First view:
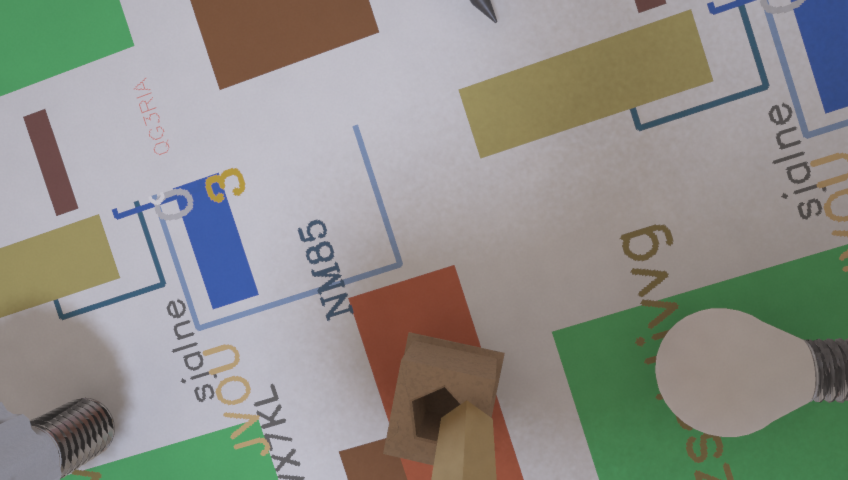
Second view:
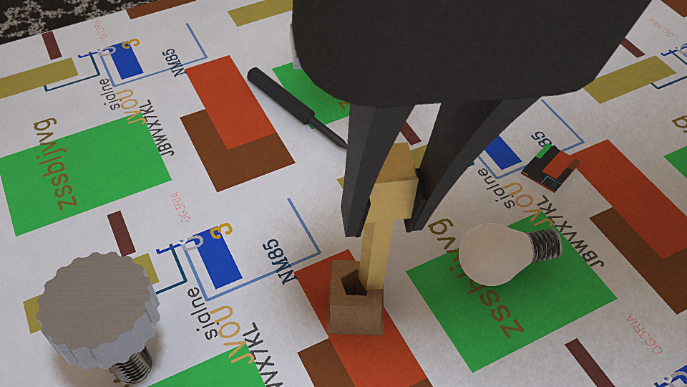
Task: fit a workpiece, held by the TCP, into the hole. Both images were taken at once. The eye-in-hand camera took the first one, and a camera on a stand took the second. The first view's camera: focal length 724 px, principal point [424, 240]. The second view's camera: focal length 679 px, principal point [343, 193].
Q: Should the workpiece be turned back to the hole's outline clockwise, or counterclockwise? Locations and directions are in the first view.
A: clockwise
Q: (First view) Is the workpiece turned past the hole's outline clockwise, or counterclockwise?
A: counterclockwise
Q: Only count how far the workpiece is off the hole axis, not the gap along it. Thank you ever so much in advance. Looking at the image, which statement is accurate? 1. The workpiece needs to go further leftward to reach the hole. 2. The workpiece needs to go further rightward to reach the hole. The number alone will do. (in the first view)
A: 1
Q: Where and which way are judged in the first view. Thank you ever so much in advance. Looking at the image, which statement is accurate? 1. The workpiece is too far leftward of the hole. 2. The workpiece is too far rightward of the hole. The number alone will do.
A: 2
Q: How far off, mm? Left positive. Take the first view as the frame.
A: -7.9 mm
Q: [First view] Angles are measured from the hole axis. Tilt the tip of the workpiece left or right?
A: Right
